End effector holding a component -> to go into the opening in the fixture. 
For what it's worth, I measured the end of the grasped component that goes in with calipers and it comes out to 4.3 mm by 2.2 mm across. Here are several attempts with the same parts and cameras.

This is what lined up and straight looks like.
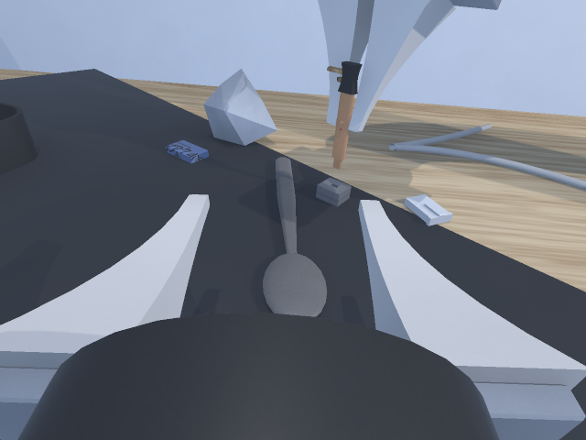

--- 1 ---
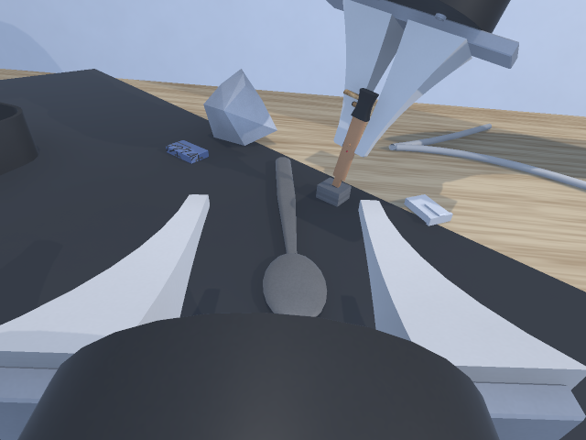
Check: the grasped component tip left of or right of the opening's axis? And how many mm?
Right, 0.9 mm
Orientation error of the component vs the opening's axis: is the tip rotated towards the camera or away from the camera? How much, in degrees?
0 degrees
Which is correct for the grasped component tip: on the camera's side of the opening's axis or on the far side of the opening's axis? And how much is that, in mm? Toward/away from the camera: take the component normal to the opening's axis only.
Camera's side, 1.2 mm
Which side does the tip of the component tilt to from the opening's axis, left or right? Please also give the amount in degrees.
Left, 10 degrees
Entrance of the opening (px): x=334, y=185

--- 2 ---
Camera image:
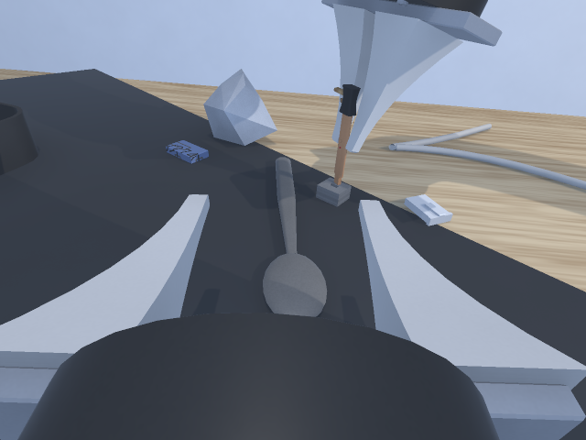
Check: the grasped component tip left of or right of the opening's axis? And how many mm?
Right, 1.6 mm
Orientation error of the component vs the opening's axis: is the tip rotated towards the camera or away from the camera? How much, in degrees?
0 degrees
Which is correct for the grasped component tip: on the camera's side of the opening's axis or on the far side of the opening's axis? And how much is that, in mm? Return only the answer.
Far side, 2.7 mm
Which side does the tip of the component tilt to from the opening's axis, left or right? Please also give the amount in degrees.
0 degrees
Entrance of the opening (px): x=334, y=185

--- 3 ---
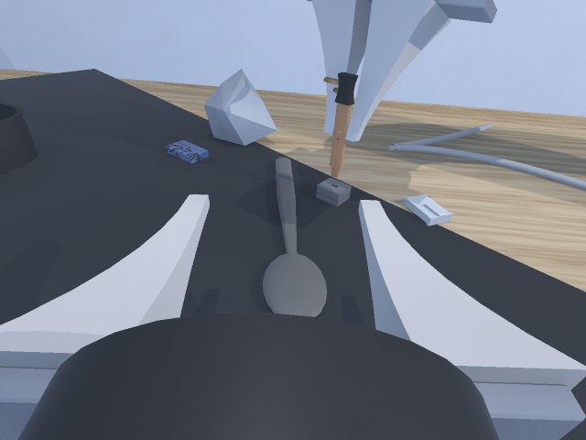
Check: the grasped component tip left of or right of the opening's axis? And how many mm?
Left, 0.7 mm
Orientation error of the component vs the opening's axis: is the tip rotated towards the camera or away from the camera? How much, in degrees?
Away, 1 degree
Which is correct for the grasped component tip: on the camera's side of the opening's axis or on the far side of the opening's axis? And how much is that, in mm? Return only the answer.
Camera's side, 1.1 mm
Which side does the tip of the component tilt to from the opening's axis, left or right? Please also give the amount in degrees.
0 degrees
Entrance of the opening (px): x=334, y=185
